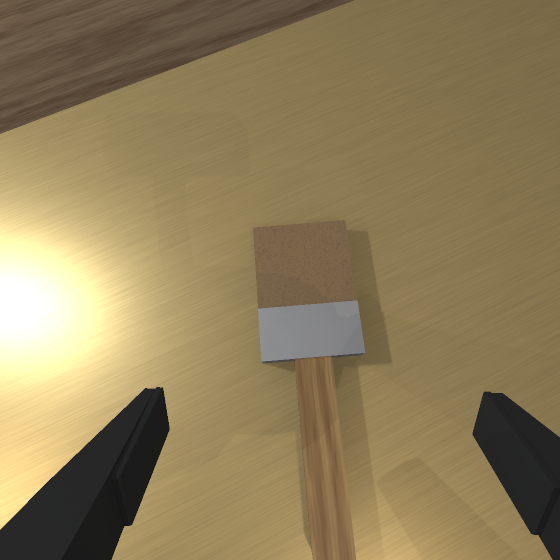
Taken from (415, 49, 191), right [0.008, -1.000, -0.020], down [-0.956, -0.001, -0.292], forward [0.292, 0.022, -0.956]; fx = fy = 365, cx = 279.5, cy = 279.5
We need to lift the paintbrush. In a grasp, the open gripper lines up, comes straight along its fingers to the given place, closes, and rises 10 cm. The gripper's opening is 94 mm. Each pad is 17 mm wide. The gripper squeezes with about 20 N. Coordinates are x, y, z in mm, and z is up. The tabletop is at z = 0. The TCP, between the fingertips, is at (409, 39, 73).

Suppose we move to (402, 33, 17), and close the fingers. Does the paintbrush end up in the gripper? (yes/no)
no

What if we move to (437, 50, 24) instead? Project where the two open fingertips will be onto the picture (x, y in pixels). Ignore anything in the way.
(183, 338) and (389, 340)
